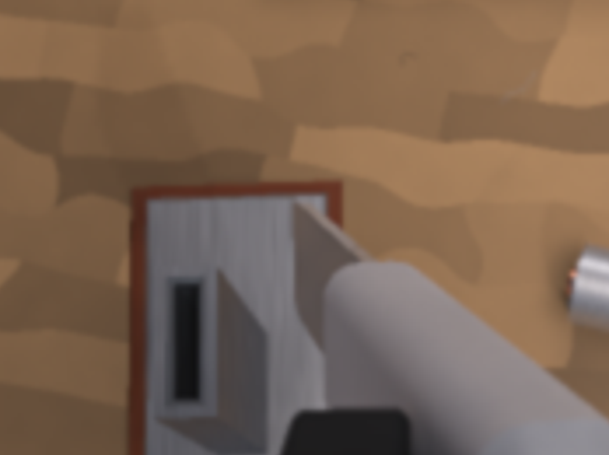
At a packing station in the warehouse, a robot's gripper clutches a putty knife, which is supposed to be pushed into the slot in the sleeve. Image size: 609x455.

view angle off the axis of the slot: 13 deg
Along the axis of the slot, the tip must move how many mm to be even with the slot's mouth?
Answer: Hard to tell from nearly end-on: probably 21 to 45 mm. A look from the side would help.
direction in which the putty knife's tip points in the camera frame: [-0.28, -0.13, 0.95]
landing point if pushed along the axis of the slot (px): (315, 292)
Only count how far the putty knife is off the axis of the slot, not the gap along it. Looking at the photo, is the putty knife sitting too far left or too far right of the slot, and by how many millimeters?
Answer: Too far right, 17.8 mm
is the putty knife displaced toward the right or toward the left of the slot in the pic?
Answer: toward the right
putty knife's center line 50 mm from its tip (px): (357, 324)
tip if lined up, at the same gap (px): (147, 305)
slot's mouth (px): (185, 340)
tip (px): (295, 251)
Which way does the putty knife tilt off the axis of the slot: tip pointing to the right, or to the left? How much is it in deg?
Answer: left, 13 deg
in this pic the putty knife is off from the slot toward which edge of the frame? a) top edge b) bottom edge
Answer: a
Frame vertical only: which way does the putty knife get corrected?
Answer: Toward the bottom
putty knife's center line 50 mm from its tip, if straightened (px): (240, 136)
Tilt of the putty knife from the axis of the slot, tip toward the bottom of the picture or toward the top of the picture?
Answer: up
